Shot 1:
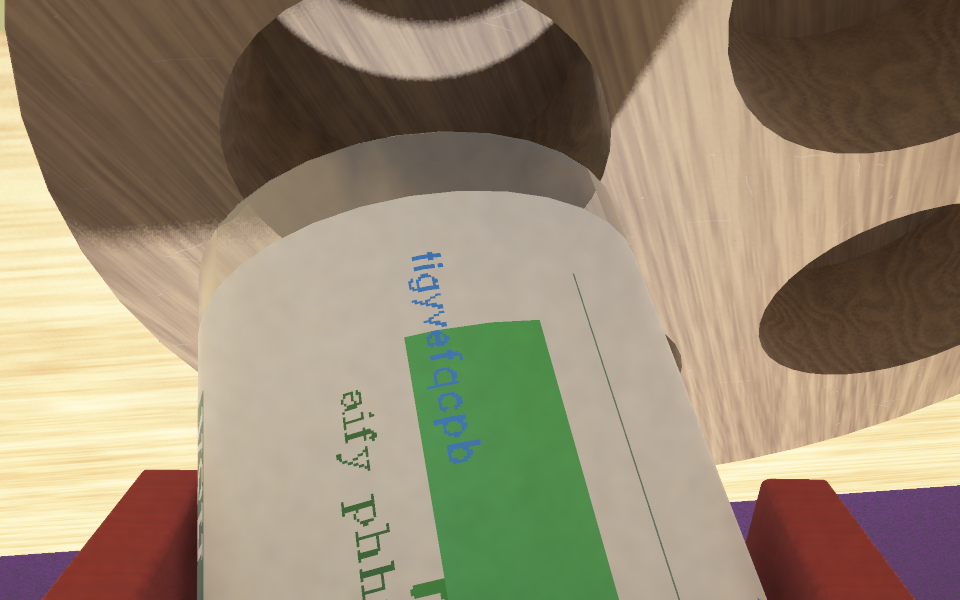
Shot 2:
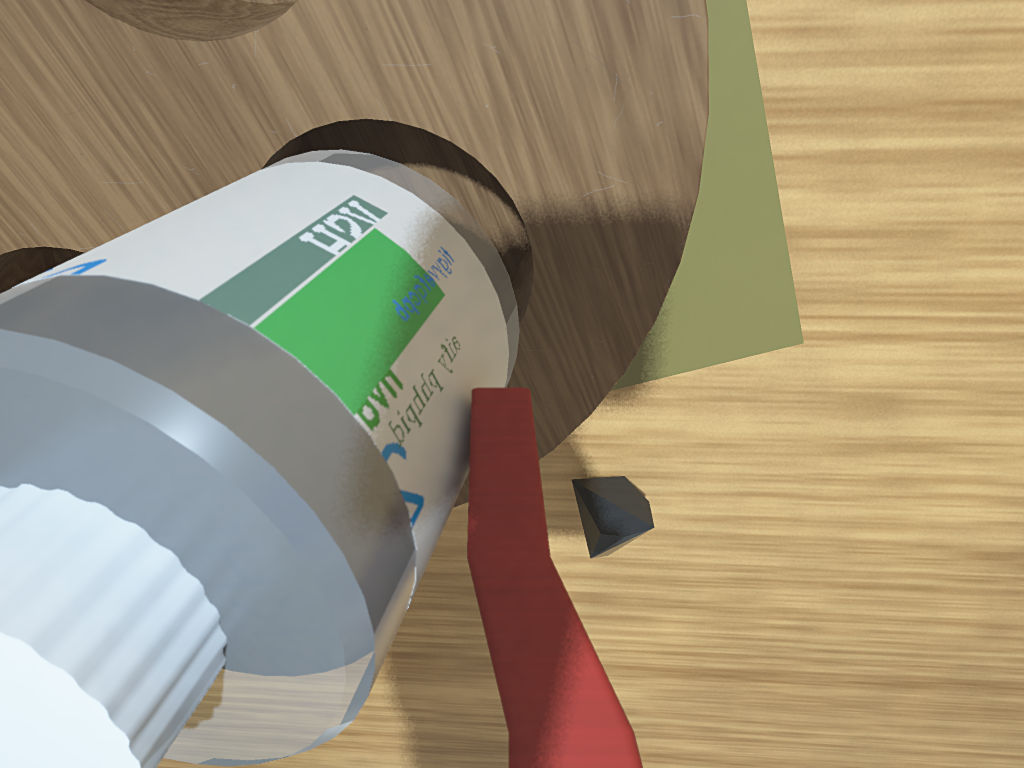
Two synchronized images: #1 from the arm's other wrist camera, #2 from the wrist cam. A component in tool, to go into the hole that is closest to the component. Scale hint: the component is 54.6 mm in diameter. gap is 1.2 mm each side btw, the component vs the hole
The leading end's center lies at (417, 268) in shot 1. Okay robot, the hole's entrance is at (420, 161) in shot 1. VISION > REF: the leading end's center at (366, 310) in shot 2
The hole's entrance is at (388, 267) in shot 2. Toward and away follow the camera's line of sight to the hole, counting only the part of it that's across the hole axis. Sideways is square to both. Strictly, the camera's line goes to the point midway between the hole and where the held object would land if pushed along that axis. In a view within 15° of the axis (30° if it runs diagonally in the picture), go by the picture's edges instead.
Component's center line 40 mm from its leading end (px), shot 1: (476, 578)
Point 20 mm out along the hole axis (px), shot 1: (421, 262)
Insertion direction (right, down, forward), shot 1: [-0.06, -0.79, 0.61]
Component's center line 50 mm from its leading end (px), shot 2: (192, 494)
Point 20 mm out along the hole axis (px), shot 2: (363, 323)
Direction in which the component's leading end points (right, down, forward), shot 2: [0.22, -0.50, 0.84]
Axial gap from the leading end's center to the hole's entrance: 19.1 mm
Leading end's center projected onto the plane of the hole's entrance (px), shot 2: (390, 257)
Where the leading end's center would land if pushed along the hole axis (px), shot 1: (417, 172)

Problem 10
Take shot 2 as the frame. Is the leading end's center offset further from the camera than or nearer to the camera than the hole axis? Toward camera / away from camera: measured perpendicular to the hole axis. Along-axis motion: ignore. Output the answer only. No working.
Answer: Nearer

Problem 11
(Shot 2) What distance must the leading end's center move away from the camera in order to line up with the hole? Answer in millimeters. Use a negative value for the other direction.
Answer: 2.2

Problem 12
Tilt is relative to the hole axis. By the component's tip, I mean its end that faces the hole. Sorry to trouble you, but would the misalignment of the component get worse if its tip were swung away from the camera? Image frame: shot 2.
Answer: Yes

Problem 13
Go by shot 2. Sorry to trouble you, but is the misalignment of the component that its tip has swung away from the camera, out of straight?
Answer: Yes

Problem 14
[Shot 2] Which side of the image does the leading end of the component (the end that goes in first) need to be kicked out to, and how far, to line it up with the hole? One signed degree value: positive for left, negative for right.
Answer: 11°

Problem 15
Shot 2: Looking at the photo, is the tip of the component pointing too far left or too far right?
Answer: It's pointing too far right.
